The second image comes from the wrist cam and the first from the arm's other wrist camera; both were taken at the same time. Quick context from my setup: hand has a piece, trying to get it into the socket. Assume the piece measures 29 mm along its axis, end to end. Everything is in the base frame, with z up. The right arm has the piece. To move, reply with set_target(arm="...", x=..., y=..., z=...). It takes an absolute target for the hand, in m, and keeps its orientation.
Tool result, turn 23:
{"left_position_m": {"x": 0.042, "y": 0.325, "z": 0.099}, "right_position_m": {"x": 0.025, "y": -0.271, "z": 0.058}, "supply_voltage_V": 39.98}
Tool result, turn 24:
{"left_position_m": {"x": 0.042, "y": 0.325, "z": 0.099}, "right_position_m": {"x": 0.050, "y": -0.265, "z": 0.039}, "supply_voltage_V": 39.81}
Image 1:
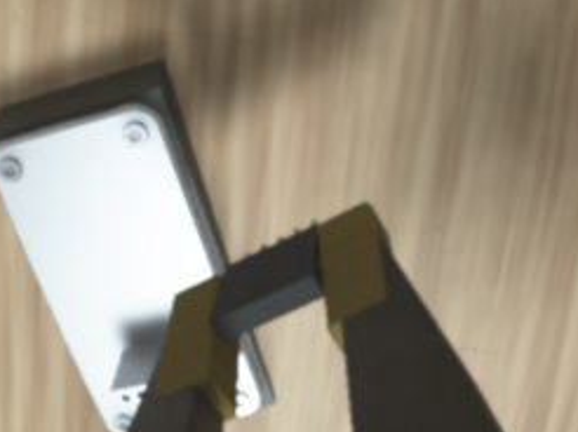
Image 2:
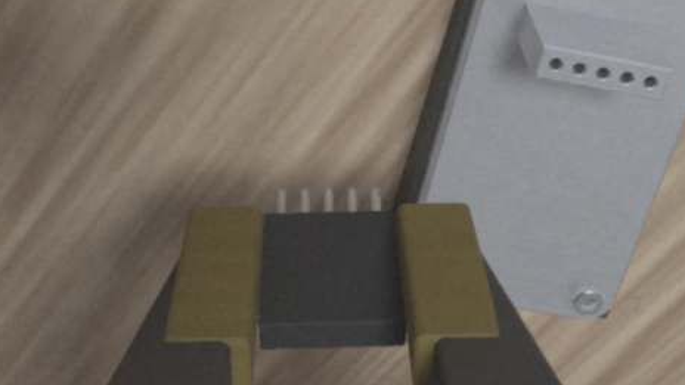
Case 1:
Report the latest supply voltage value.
39.81 V
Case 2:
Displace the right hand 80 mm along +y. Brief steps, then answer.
Now at {"x": 0.050, "y": -0.265, "z": 0.039}
Move by {"x": 0.000, "y": 0.080, "z": 0.000}
x: 0.050 + 0.000 = 0.050
y: -0.265 + 0.080 = -0.185
z: 0.039 + 0.000 = 0.039
Answer: set_target(arm="right", x=0.050, y=-0.185, z=0.039)
